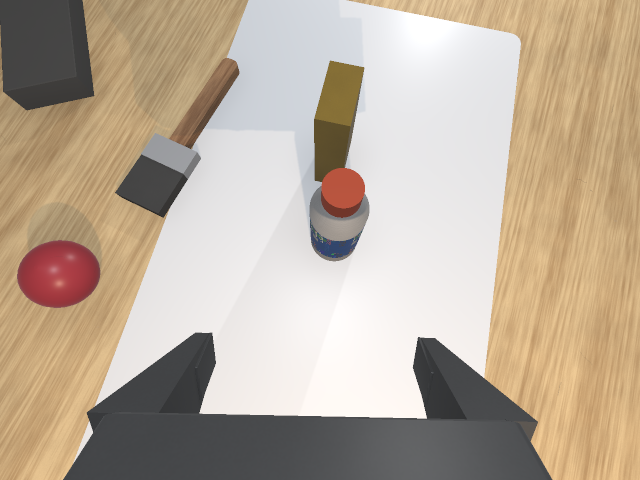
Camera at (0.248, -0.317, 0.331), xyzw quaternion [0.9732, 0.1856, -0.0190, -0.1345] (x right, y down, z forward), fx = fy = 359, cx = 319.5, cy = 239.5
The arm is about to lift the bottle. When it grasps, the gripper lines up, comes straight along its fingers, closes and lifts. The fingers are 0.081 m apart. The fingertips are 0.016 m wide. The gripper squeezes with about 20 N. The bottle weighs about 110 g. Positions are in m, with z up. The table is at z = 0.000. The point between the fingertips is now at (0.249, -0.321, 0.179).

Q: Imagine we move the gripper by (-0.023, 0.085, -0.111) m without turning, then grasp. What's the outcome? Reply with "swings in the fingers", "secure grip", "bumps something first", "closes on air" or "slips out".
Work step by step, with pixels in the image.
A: Open fingertips: (275, 225) and (381, 228)
Their height above the table: 0.068 m
Way in: clear.
The fingers overlap it by 0.022 m from their tips.
Width at the pads: 0.042 m
Once gripped, the pads press on it about 15° from head-on.
Weight: about 110 g
Center of mass: (337, 221)
The pads can hold that.
Answer: secure grip

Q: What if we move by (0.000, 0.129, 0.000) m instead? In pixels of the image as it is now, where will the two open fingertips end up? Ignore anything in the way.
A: (329, 94) and (492, 99)

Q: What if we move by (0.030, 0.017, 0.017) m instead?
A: (297, 335) and (520, 340)

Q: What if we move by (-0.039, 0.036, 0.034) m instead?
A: (131, 204) and (365, 210)

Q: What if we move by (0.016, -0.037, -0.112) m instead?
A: (256, 406) and (377, 409)

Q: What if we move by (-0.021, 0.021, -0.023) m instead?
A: (206, 288) and (373, 292)

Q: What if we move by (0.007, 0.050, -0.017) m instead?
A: (282, 252) and (449, 256)

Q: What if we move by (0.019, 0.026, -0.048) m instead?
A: (291, 313) and (439, 316)
